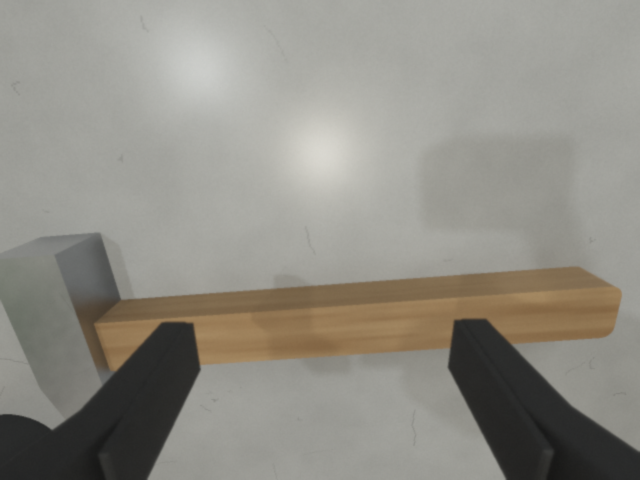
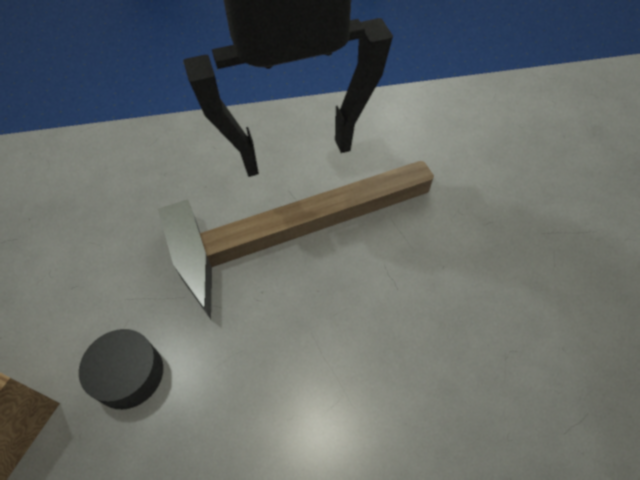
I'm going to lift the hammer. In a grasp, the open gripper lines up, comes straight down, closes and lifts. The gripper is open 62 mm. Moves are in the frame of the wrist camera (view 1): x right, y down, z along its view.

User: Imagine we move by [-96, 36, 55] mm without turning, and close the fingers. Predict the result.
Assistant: It's held firmly, and lifts cleanly.

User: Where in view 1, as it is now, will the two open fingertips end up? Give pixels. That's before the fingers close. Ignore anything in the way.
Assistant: [12, 392] and [163, 391]

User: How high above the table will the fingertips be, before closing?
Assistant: 15 mm

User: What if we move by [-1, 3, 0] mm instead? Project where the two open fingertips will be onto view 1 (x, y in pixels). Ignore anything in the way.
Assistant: [195, 358] and [447, 355]
